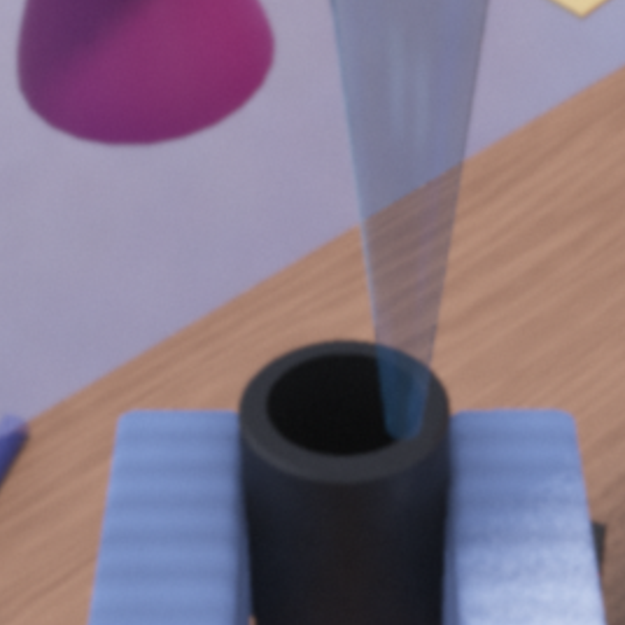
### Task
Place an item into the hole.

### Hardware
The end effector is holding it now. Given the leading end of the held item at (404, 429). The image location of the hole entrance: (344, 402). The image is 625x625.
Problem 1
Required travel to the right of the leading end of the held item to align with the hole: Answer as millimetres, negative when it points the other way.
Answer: -4.0
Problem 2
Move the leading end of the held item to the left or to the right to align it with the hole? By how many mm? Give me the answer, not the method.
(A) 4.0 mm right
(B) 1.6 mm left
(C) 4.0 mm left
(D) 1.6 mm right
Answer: C
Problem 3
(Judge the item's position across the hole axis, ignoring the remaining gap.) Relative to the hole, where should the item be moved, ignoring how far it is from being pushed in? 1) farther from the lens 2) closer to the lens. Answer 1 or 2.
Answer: 1
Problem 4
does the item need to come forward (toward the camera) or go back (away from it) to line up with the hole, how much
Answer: back, 5.3 mm
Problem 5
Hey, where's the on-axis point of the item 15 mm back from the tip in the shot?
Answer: (406, 236)
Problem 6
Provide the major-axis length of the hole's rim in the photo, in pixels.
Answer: 157 px
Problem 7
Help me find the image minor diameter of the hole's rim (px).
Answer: 103 px
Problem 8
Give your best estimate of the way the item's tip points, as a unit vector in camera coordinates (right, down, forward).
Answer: [0.01, 0.84, 0.54]
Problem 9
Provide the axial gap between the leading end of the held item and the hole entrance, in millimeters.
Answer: 2.3 mm
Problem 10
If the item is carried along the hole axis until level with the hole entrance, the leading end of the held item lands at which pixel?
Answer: (403, 455)
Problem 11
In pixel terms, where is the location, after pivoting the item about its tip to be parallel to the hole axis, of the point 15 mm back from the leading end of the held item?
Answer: (406, 236)
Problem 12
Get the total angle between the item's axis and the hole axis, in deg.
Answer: 0.0°
